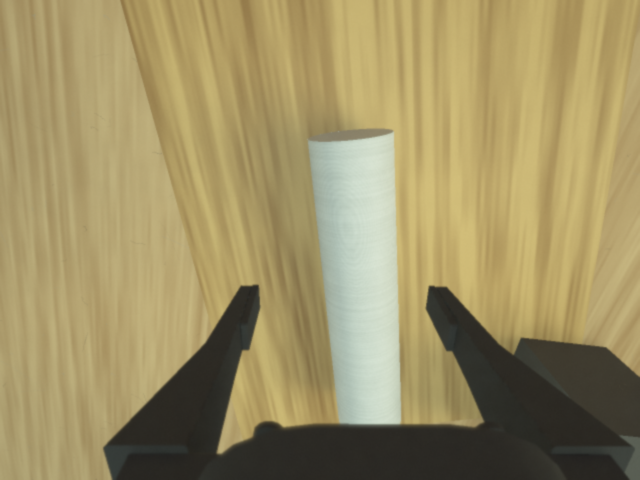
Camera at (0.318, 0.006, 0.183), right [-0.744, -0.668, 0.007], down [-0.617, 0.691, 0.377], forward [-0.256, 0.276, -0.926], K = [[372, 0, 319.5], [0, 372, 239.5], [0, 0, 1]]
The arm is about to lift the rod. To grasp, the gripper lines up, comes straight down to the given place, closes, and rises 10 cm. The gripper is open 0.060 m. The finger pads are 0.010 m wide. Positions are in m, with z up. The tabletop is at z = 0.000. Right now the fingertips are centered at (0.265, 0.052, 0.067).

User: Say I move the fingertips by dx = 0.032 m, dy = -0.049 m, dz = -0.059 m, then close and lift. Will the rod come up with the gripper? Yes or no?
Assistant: No

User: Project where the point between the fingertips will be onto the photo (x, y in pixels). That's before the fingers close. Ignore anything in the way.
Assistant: (358, 116)

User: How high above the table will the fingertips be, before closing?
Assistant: 0.008 m

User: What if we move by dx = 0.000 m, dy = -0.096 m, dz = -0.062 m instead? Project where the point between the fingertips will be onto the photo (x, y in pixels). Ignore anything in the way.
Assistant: (482, 83)

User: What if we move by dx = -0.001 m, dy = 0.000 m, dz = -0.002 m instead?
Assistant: (345, 295)

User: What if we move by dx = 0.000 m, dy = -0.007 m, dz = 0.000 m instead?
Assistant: (356, 284)
